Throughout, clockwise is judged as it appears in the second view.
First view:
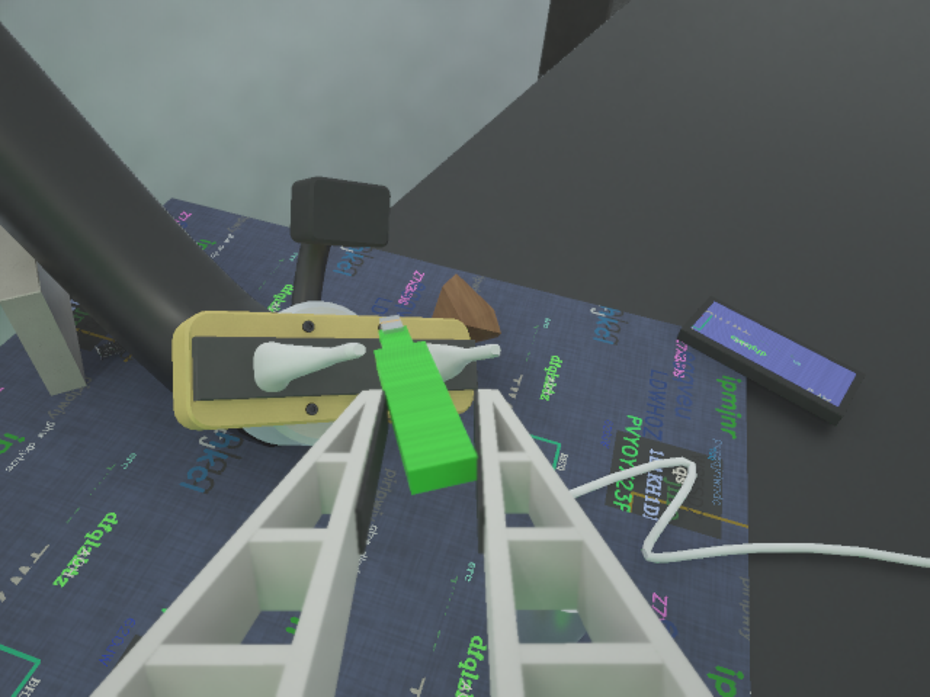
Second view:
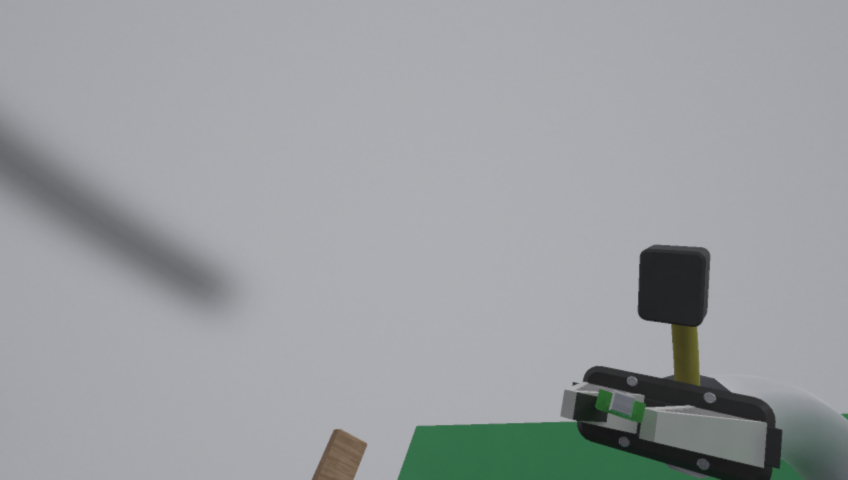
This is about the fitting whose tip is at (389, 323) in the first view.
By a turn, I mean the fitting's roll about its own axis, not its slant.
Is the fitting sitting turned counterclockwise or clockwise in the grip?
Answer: clockwise
